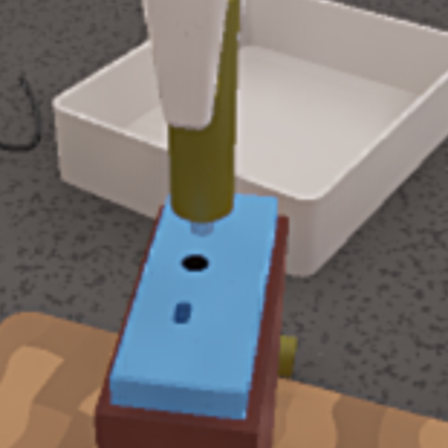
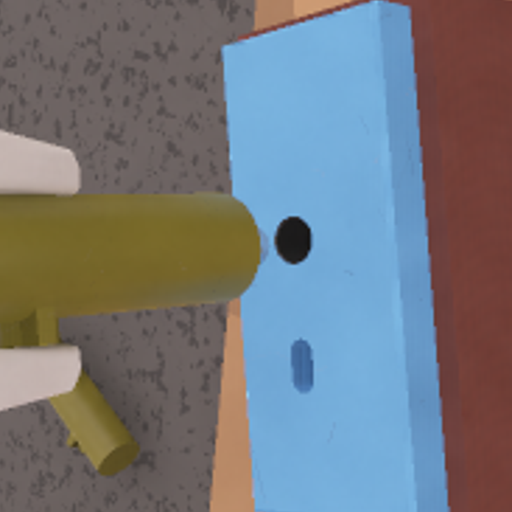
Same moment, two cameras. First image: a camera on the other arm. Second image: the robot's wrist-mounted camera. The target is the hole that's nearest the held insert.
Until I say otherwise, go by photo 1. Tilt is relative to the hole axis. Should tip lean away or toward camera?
toward
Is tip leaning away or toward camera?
away
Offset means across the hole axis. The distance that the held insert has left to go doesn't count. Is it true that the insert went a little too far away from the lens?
No
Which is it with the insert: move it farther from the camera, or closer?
Move it farther from the camera, 1.3 mm.
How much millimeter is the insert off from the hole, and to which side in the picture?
1.7 mm to the right
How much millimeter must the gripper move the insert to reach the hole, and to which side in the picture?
1.7 mm to the left
